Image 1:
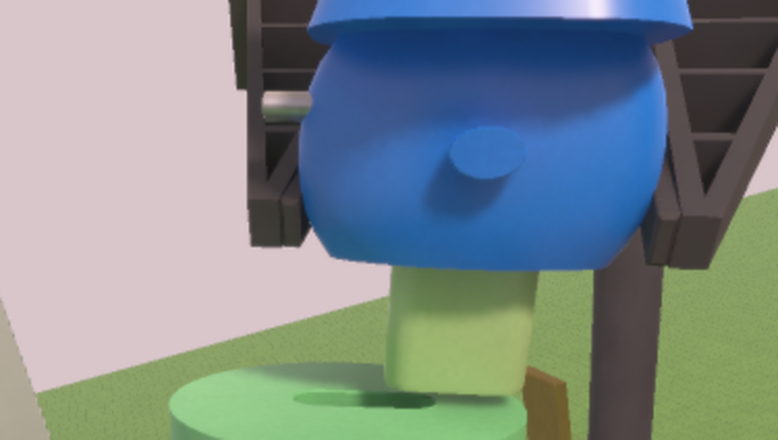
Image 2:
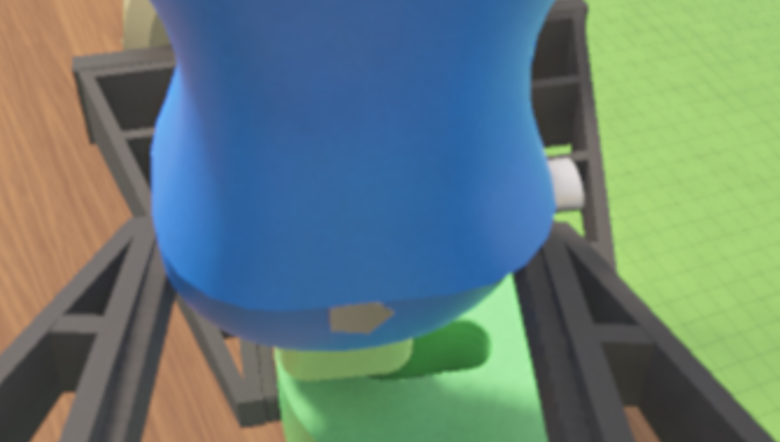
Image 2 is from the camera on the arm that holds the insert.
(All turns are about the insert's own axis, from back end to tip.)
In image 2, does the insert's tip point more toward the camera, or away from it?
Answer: away
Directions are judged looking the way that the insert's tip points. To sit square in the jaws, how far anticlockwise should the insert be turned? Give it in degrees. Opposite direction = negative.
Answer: -8
